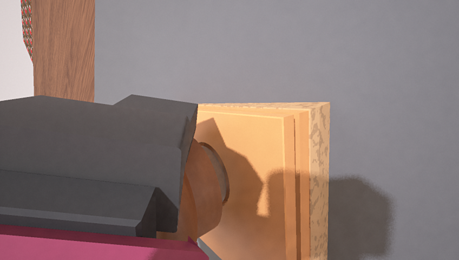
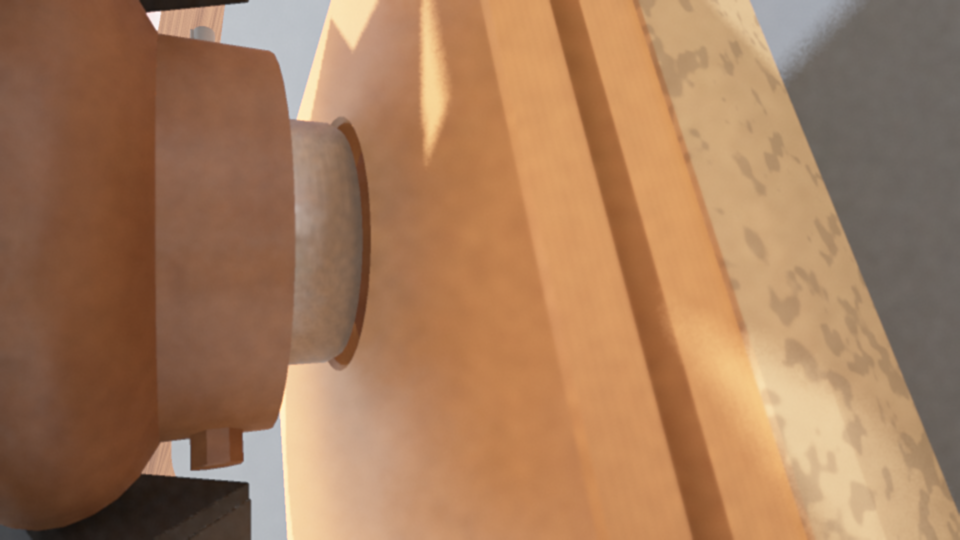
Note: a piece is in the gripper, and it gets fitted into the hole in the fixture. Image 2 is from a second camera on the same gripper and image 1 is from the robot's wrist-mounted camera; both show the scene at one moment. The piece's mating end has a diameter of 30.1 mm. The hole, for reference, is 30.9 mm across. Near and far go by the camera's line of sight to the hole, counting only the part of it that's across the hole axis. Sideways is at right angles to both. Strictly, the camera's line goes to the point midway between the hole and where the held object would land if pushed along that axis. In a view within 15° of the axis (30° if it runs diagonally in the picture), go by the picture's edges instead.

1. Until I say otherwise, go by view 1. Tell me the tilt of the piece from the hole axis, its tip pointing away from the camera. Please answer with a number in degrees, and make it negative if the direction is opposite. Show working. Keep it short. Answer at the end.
If it were straight, the piece would be seen about 62° from end-on
It's seen about 62° from end-on
Its back end leans 62 - 62 = 0°
Answer: 0
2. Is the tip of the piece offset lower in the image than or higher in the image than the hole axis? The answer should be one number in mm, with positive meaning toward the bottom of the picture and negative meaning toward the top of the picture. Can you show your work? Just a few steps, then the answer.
Tip at (207, 174), hole at (208, 174)
Gap along the axis ≈ 0.5 mm
Pushed straight in, it lands at (208, 174)
Its miss has a component of 0.1 px toward the top of the picture
Scale that way ≈ 2.1 px/mm
Offset = 0.1 / 2.1 = 0.0 mm
Answer: 0.0
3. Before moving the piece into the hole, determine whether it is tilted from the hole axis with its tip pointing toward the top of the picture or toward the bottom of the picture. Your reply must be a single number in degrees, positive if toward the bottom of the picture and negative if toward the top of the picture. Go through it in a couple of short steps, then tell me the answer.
Tip at (207, 174)
10 mm back along its center line: (189, 182)
If it were straight, that would be at (189, 182)
The difference has a component of 0.1 px toward the bottom of the picture
At about 2.25 px/mm, that's 0.1 / 2.25 = 0.0 mm
Its back end leans asin(0.0 / 10) = 0° that way
Answer: 0
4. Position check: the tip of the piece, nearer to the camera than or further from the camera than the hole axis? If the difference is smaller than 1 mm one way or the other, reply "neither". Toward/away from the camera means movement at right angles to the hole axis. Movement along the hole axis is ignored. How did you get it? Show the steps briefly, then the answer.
View 1: tip at (207, 174), hole at (208, 174)
View 2: tip at (331, 243), hole at (334, 244)
Let g be the gap along the axis, d the offset away from view 1's camera, and s the offset downward in view 1
s ≈ 0.0 mm
In view 1 it looks 0.3 mm out along the axis: 0.88 g + 0.47 d = 0.3
In view 2 it looks -0.1 mm across the axis (down is positive): 0.78 d + 0.62 s = -0.1
Solving: g = 0.4 mm, d = -0.1 mm
Answer: neither
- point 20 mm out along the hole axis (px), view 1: (169, 190)
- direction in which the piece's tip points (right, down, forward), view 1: [0.77, -0.21, 0.61]
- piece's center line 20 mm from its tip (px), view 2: (153, 240)
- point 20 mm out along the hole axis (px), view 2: (158, 241)
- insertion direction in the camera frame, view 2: [0.89, 0.00, 0.45]
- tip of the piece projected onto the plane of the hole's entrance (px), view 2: (334, 243)
